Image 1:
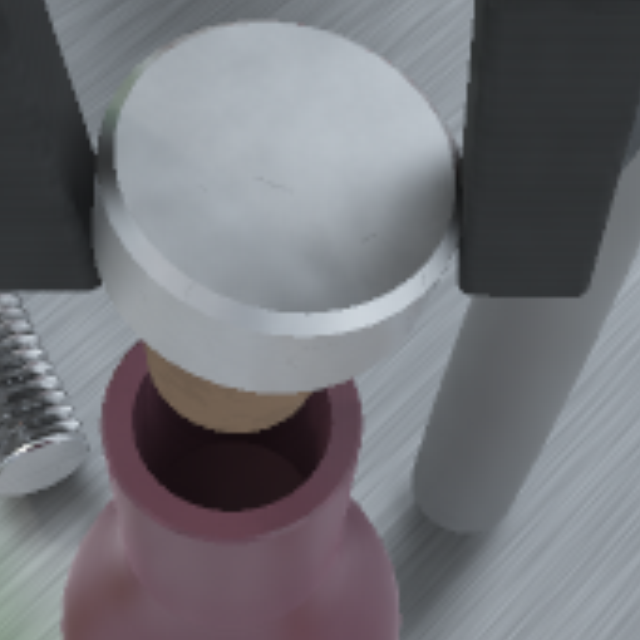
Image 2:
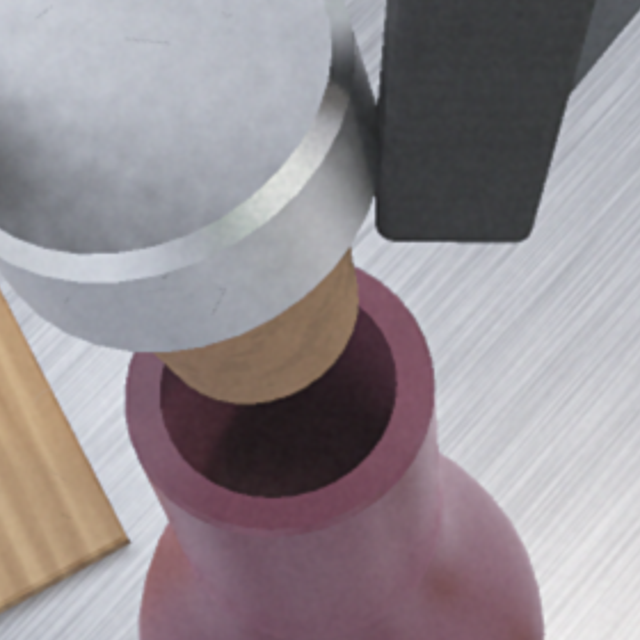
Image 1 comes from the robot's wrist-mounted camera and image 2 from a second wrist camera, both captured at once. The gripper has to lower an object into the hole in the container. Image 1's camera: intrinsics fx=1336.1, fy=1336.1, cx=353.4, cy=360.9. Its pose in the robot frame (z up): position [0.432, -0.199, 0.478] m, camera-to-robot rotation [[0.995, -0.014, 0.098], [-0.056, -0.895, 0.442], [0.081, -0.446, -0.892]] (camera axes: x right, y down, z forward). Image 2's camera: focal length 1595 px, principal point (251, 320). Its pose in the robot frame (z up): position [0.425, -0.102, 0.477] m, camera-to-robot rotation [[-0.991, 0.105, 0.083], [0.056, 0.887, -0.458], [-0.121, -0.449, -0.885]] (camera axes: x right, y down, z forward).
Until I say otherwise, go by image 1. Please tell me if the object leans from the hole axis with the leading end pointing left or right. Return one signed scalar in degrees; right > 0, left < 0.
-7

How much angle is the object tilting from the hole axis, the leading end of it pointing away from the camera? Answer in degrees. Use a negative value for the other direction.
1

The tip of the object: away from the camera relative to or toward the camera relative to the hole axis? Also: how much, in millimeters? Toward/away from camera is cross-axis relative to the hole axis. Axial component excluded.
0.0 mm

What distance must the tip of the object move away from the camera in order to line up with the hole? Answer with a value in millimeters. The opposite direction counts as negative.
0.0
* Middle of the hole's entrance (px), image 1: (232, 417)
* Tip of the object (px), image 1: (233, 353)
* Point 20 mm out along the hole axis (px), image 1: (232, 306)
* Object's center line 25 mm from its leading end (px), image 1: (284, 178)
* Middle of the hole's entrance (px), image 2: (277, 385)
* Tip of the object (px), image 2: (256, 308)
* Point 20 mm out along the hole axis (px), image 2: (242, 252)
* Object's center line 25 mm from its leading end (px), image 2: (141, 95)
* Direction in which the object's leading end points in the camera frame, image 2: [0.25, 0.44, 0.86]
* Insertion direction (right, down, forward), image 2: [0.12, 0.45, 0.89]
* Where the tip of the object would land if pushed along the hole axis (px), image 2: (276, 385)
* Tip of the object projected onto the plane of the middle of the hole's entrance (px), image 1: (233, 417)
